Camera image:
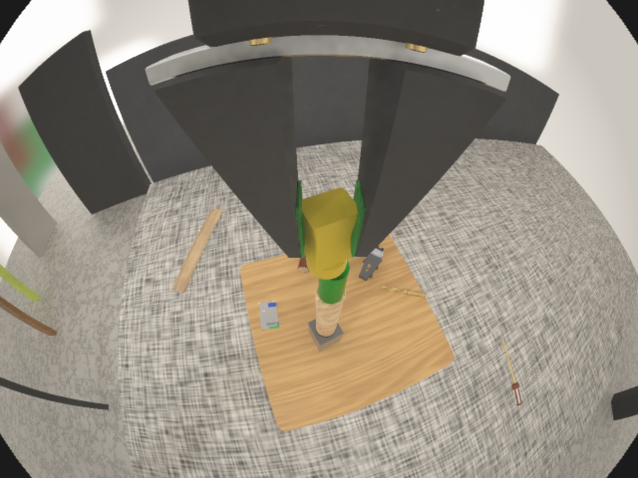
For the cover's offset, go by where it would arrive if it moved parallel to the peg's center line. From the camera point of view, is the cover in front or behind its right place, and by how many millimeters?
In front, 1.1 mm
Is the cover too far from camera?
No
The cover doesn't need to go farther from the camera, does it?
Yes, it does.
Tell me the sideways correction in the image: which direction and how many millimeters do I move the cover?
Right, 4.9 mm
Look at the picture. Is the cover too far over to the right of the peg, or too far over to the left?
left
